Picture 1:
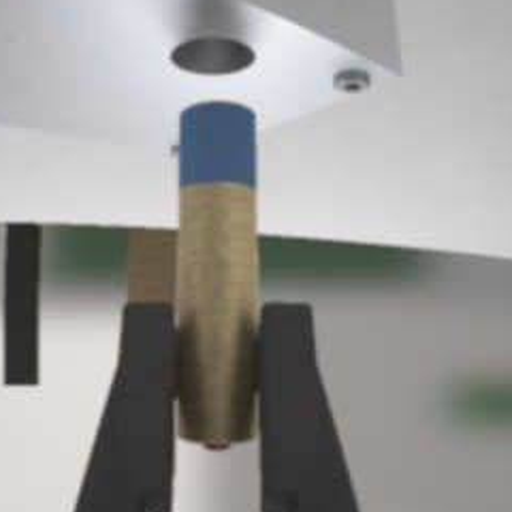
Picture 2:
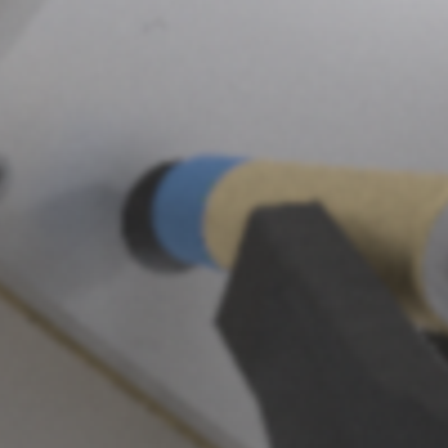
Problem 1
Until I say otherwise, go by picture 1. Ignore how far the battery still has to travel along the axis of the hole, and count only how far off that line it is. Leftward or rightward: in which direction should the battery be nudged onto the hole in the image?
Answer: Leftward
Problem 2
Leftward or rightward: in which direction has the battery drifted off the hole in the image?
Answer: Rightward
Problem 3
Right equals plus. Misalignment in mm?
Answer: 1 mm
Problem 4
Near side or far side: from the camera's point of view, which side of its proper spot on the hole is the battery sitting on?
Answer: Far side
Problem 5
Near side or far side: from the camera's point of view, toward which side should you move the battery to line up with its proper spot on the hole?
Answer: Near side
